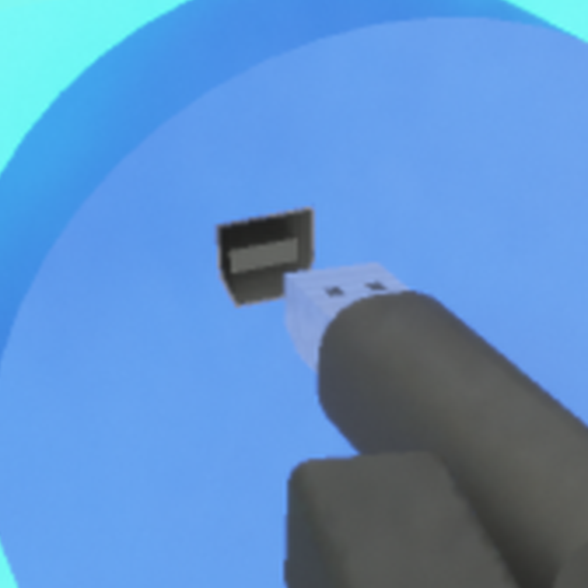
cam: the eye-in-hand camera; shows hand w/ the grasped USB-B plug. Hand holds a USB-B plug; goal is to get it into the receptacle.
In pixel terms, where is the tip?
(329, 307)
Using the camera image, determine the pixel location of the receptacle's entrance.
(266, 258)
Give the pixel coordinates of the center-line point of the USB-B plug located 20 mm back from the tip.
(422, 399)
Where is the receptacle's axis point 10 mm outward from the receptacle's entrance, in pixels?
(301, 299)
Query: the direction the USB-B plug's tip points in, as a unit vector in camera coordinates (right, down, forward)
[-0.15, -0.46, 0.87]
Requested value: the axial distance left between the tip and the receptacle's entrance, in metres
0.0137
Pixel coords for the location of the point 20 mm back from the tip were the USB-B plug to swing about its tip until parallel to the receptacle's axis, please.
(419, 407)
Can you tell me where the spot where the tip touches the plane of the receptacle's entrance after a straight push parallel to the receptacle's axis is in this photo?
(279, 252)
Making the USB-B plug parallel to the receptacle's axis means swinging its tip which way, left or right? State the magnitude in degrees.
0°
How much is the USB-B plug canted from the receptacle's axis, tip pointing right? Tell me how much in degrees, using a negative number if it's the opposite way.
0
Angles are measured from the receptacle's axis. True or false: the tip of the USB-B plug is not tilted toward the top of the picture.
True
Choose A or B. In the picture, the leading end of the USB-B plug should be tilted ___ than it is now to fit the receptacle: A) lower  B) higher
B
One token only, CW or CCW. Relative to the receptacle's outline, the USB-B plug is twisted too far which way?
CW
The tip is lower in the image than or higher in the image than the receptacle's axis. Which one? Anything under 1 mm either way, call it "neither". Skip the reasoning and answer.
neither
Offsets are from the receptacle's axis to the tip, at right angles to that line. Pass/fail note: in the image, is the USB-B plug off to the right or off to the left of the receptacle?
Off to the right
